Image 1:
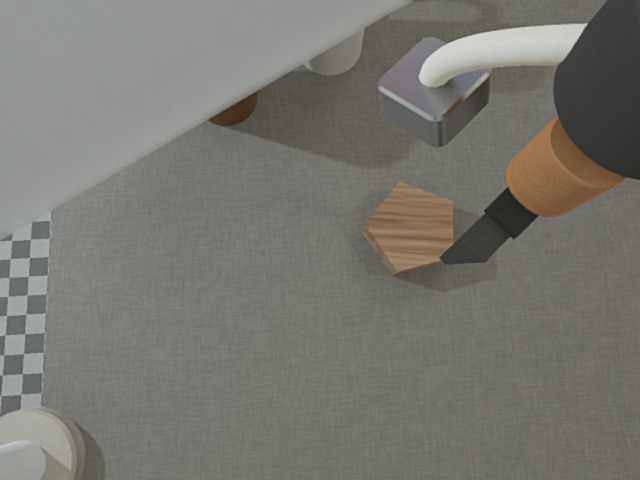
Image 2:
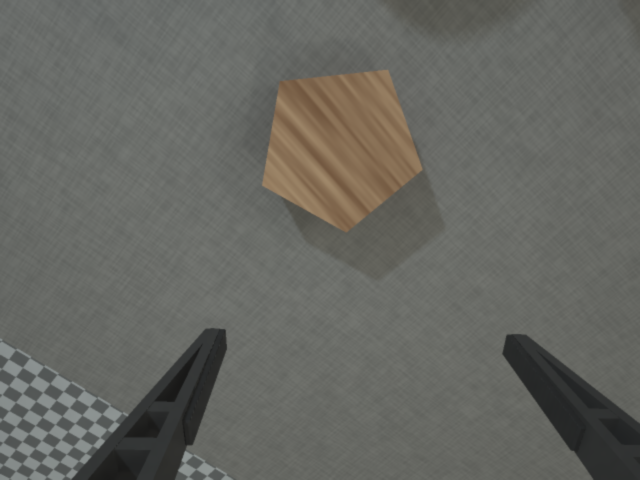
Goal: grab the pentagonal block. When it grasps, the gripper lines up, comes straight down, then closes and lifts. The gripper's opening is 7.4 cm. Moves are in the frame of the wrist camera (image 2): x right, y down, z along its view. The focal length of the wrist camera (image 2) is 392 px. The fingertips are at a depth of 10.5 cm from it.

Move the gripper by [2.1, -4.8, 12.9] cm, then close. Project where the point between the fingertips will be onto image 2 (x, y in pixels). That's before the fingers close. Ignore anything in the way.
[376, 204]

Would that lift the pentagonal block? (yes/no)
no

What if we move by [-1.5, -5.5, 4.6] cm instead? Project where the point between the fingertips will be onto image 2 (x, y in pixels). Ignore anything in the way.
[312, 167]

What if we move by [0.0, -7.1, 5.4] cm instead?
[350, 130]
